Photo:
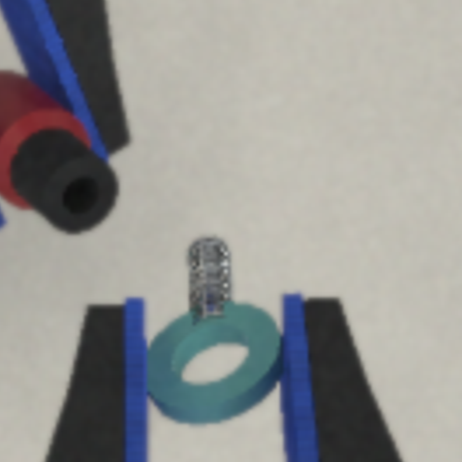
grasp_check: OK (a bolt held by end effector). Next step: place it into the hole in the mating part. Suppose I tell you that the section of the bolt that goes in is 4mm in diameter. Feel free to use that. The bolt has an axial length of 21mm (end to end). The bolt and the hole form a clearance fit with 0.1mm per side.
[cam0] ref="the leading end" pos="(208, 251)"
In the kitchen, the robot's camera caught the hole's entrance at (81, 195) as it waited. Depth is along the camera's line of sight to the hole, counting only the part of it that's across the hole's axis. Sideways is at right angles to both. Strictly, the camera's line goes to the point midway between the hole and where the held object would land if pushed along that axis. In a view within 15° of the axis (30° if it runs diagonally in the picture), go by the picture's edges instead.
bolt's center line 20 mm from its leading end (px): (216, 409)
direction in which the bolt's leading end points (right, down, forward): [-0.04, -0.62, 0.79]

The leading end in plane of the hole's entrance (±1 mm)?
no
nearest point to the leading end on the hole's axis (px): (213, 314)
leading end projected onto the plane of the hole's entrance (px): (75, 138)

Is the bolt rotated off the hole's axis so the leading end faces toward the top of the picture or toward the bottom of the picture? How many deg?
up, 29°

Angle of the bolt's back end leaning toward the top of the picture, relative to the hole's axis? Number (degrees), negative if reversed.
-29

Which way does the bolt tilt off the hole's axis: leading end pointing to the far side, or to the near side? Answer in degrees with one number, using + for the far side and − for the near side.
8

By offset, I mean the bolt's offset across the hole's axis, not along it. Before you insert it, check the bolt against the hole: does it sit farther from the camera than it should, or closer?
Closer

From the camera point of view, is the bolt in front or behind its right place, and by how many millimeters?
In front, 5.3 mm
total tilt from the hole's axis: 30°
